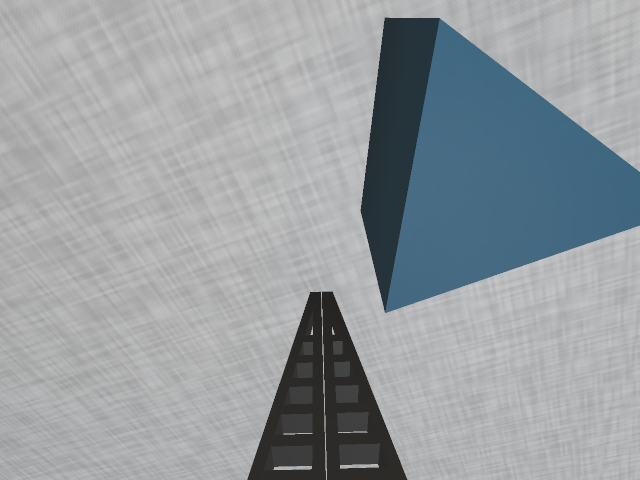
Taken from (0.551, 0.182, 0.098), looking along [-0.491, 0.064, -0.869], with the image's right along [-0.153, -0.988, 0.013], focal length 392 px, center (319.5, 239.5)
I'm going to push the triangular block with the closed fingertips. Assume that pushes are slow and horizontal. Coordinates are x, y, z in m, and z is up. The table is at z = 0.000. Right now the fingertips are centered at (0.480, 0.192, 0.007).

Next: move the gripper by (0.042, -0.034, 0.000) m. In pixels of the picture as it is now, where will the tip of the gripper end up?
(440, 137)

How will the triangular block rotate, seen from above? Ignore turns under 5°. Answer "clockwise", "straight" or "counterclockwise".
clockwise

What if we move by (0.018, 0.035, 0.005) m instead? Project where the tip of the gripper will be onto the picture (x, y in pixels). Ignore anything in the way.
(181, 272)

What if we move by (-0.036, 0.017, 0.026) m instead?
(281, 463)
